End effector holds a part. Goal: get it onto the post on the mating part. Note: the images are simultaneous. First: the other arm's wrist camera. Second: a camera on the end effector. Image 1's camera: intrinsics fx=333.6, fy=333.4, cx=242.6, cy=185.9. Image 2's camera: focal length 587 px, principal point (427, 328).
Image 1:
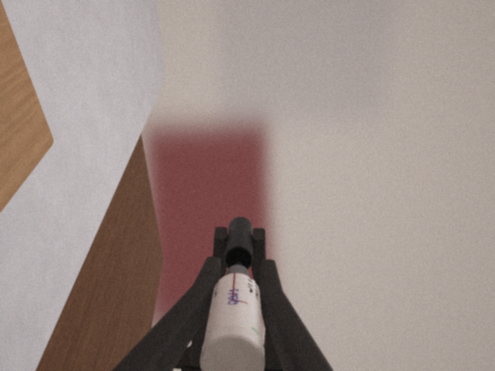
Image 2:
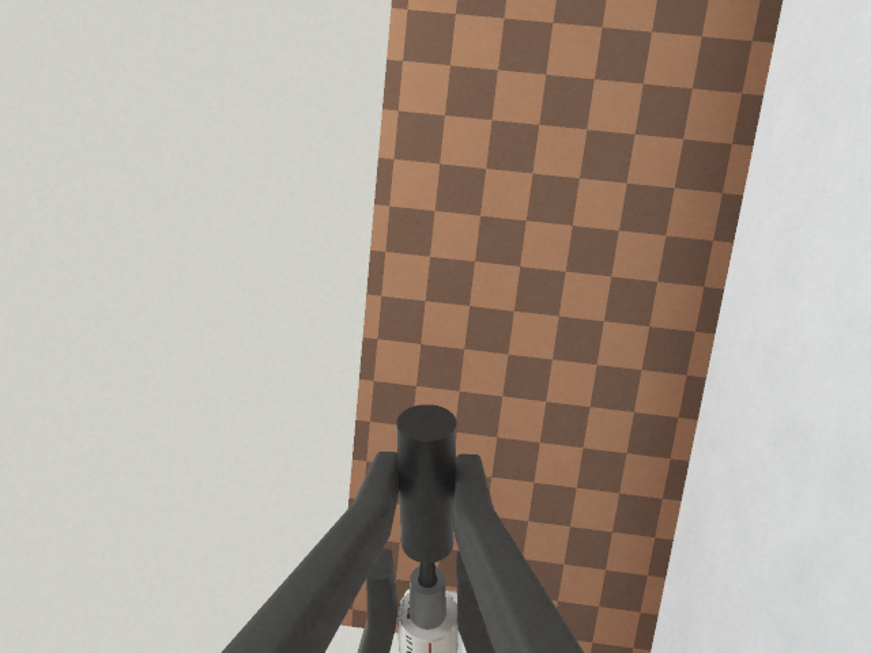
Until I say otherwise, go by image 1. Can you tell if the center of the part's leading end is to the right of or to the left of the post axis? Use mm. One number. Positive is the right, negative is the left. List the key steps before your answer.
Leading end at (238, 259), post at (238, 264)
Gap along the axis ≈ 6.0 mm
Pushed straight on, it lands at (238, 264)
Its miss has a component of 0.1 px to the left
Scale that way ≈ 2.0 px/mm
Offset = 0.1 / 2.0 = 0.0 mm
Final answer: 0.0
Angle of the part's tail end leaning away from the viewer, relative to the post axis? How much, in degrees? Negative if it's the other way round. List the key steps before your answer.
Leading end at (238, 259)
30 mm back along its center line: (240, 235)
If it were straight, that would be at (239, 238)
The difference has a component of 2.2 px toward the viewer
At about 1.55 px/mm, that's 2.2 / 1.55 = 1.4 mm
Its tail end leans asin(1.4 / 30) = 3° that way, so its leading end points away from the viewer
Final answer: -3
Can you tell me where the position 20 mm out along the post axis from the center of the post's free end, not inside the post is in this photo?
(239, 248)
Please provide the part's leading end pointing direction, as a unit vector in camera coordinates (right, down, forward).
[-0.02, 0.27, -0.96]
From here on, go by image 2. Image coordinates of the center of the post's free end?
(427, 555)
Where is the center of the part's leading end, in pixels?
(427, 542)
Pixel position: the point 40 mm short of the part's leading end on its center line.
(426, 431)
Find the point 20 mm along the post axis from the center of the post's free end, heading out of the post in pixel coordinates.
(427, 508)
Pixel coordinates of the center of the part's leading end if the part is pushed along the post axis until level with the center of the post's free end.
(427, 555)
